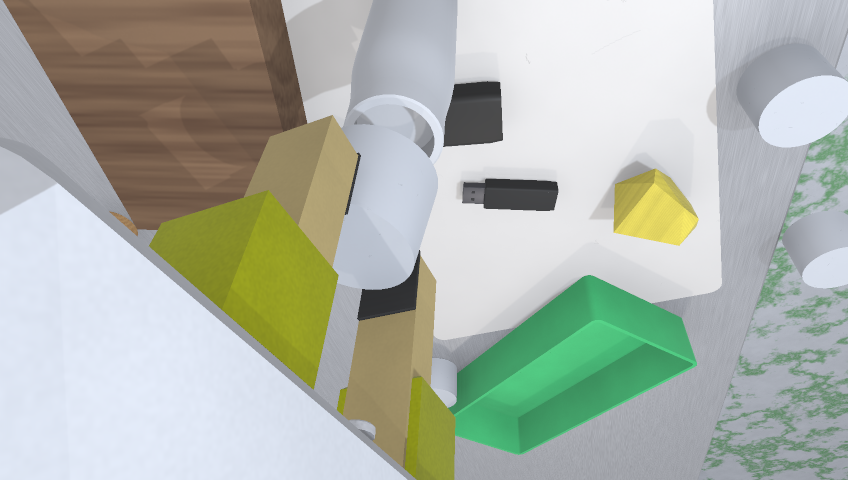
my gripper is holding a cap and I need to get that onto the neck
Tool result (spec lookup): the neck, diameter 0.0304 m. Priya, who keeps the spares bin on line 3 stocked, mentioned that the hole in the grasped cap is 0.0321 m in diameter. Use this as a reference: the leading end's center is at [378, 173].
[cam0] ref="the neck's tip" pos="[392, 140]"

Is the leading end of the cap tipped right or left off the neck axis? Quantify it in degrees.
8.9° right

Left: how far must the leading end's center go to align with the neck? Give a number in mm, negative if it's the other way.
-2

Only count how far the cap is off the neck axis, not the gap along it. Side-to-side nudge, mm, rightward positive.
2 mm

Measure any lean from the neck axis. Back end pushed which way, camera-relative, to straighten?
Toward the camera.

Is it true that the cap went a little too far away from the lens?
Yes

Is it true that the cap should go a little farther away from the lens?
No

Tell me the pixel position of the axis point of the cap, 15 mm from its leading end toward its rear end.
[362, 212]

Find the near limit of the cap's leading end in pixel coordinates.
[385, 127]

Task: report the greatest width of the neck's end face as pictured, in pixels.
98

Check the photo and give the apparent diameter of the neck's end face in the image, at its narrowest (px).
80

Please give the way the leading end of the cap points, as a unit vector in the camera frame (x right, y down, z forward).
[0.23, -0.75, 0.62]

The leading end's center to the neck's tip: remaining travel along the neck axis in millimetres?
14 mm

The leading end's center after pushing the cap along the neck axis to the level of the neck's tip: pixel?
[383, 143]
